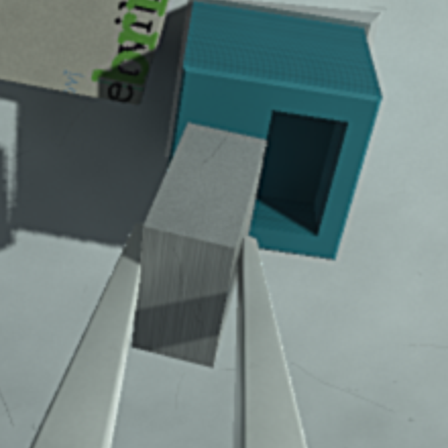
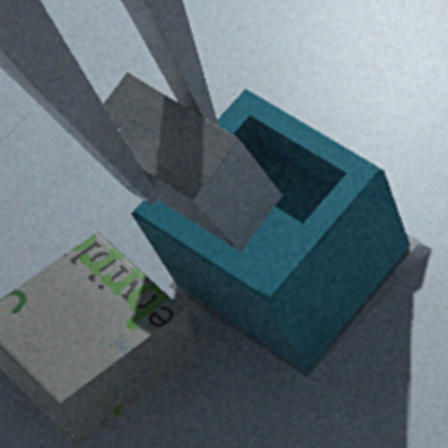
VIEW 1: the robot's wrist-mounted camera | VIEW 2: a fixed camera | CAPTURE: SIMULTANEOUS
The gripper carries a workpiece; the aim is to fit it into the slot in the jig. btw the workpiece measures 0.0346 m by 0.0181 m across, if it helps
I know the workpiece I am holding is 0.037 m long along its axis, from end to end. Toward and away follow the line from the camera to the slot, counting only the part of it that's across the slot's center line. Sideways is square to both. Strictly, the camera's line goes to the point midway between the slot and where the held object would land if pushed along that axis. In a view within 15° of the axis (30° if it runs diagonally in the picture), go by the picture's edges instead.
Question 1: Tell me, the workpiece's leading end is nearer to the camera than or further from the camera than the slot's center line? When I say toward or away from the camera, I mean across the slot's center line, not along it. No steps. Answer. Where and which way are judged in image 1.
nearer
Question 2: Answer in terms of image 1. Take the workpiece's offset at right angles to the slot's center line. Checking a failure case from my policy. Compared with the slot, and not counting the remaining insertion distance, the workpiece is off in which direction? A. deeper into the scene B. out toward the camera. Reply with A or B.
B
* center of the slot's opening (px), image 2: [275, 168]
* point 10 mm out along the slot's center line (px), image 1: [297, 198]
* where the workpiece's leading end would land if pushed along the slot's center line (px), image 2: [224, 218]
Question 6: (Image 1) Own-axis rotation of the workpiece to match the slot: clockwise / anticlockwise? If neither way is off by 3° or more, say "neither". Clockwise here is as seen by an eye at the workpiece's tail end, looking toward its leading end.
neither
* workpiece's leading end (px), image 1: [217, 191]
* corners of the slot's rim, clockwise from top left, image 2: [249, 114], [347, 173], [303, 224], [205, 163]
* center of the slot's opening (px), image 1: [296, 176]
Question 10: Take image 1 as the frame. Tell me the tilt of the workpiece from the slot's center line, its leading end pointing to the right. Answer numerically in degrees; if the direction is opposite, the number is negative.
+10
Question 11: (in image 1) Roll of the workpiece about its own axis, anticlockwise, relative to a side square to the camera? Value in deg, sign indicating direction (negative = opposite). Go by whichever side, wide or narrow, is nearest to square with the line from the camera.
+8
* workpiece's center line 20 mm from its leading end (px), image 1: [198, 245]
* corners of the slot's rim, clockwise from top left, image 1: [272, 110], [348, 121], [317, 236], [247, 226]
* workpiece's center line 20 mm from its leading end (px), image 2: [184, 162]
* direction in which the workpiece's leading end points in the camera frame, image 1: [0.22, -0.55, 0.81]
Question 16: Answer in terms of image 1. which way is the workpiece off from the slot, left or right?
left
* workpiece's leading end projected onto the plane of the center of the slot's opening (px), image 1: [219, 159]
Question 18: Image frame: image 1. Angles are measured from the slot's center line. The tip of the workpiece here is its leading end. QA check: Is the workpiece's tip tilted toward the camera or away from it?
The tip is tilted 3° toward the camera.
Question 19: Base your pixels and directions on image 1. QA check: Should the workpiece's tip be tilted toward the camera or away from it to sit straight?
The tip should be tilted 3° away from the camera.
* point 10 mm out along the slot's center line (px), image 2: [266, 148]
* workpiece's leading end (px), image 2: [209, 191]
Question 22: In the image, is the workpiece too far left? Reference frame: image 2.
Yes
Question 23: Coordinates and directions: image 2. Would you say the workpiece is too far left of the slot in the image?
Yes
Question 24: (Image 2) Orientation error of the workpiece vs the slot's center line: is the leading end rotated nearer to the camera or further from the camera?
further
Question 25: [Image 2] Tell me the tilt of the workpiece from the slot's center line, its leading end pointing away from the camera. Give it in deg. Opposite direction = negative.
+8
